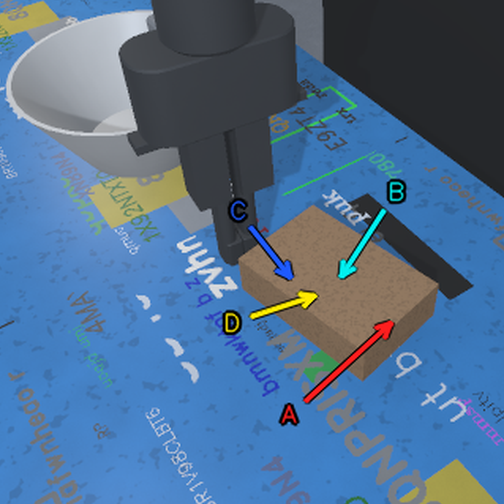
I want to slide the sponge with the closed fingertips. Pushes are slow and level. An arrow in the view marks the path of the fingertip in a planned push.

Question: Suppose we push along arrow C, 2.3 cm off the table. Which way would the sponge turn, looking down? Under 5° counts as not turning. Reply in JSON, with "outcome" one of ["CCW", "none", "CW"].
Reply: {"outcome": "CCW"}
